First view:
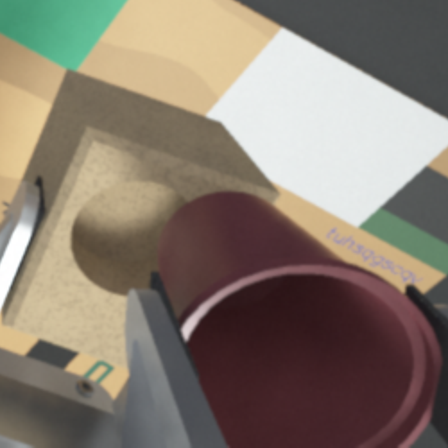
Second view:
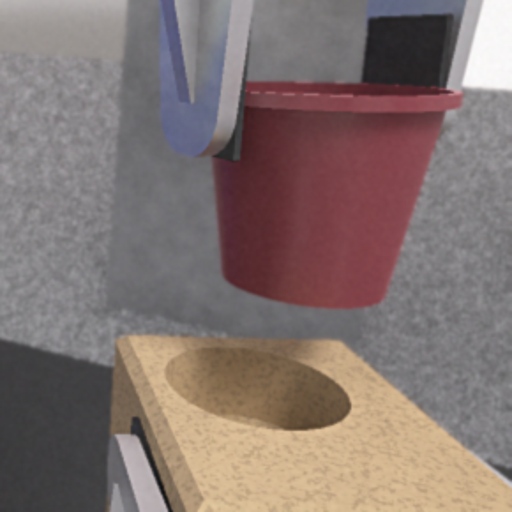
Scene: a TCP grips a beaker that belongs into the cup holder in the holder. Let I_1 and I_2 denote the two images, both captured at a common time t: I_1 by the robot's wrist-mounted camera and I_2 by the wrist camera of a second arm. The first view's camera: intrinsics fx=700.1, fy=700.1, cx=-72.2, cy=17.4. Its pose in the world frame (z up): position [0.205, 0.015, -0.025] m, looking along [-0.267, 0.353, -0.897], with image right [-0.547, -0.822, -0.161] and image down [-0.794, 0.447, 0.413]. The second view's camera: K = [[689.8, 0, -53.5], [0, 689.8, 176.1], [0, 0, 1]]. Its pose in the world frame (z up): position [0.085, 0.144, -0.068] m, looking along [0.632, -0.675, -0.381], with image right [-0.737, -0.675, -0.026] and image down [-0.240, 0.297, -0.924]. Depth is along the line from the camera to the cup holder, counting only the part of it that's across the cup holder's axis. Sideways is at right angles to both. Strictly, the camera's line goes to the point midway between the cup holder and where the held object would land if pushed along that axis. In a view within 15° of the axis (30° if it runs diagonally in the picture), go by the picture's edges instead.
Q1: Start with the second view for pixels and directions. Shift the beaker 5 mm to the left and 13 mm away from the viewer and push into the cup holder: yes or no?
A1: No. That move goes the wrong way. Move the beaker 5 mm to the left and 13 mm toward the viewer. Then guide it straight in.
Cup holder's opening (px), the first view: (136, 240)
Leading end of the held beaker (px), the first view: (225, 251)
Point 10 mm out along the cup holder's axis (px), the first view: (146, 269)
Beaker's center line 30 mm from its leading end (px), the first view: (296, 374)
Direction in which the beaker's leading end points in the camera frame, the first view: [0.09, -0.24, 0.97]
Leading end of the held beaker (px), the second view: (299, 281)
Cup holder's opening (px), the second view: (253, 383)
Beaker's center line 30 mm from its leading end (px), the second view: (318, 97)
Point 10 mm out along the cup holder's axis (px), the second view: (259, 322)
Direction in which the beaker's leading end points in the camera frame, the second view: [0.00, 0.98, 0.19]
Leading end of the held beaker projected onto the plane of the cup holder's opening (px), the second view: (291, 356)
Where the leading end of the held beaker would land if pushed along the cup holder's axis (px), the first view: (204, 214)
